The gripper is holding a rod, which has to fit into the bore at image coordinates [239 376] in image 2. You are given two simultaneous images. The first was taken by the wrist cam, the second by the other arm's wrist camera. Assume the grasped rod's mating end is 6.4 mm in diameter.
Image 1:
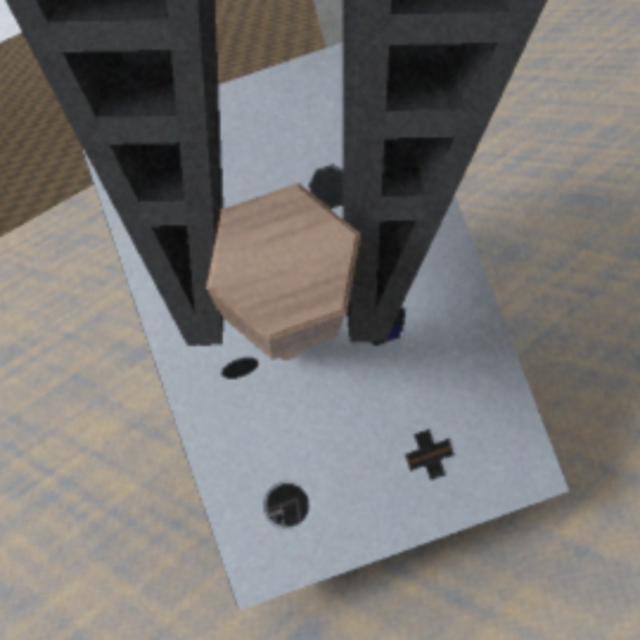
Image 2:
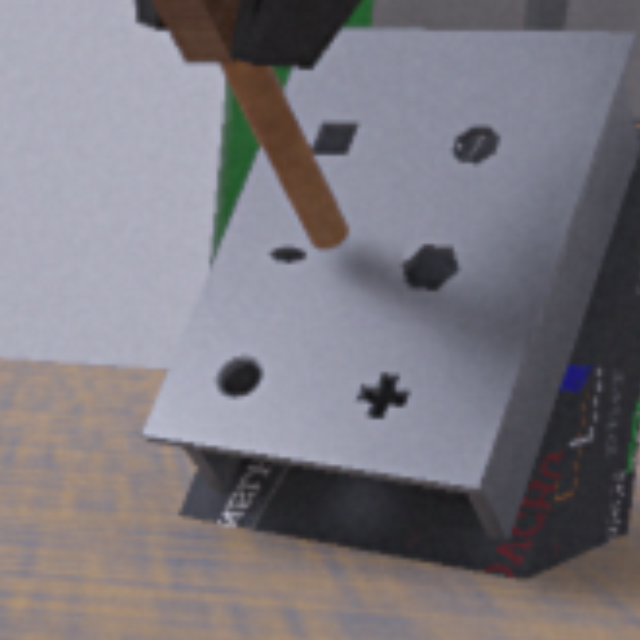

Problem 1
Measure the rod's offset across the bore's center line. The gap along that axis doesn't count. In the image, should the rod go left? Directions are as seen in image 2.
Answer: Yes

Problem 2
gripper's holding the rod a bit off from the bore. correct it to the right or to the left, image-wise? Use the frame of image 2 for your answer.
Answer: to the left

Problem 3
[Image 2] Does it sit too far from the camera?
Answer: Yes.

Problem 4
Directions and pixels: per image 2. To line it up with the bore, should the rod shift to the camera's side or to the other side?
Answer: the camera's side
